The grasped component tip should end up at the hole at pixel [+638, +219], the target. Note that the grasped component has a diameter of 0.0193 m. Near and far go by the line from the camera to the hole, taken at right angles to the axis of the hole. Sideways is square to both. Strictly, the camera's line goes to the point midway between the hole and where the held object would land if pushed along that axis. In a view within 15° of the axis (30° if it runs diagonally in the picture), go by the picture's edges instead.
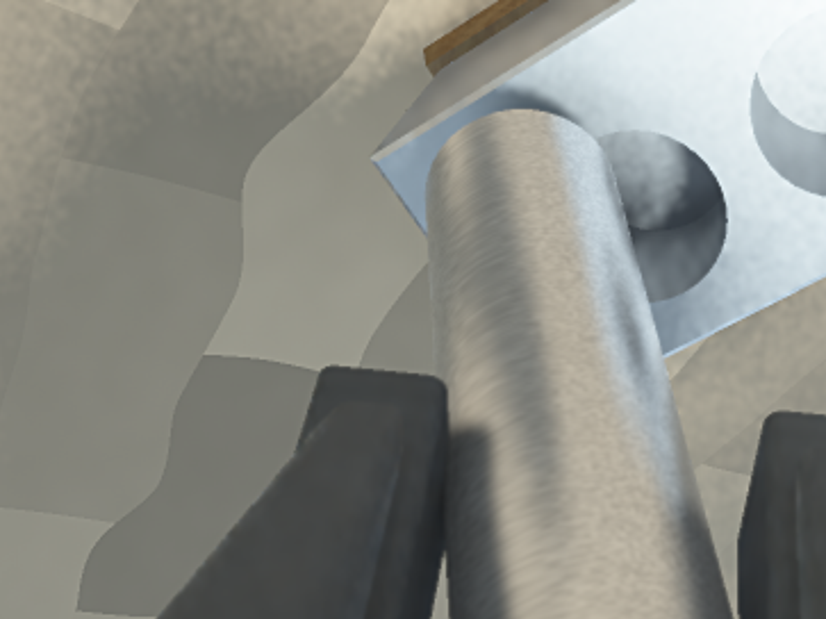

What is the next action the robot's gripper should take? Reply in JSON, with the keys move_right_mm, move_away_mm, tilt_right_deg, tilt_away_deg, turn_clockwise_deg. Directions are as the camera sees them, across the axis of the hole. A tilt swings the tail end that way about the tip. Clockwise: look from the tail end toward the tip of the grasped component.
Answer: {"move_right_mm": 12.0, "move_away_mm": 1.3, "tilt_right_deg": -16, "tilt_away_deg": -4, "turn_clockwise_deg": 0}
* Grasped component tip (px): [521, 200]
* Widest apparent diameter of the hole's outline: 180 px
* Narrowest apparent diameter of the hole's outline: 170 px
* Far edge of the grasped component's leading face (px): [494, 279]
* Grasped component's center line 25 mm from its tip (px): [545, 343]
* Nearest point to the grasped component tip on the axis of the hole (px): [628, 256]
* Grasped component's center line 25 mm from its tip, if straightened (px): [473, 303]
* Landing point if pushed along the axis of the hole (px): [537, 166]
